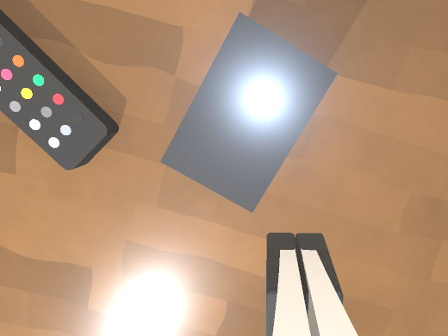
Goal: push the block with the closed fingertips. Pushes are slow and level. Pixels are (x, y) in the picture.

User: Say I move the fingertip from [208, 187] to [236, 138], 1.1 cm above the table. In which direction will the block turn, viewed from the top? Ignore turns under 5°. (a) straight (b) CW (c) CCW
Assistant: a
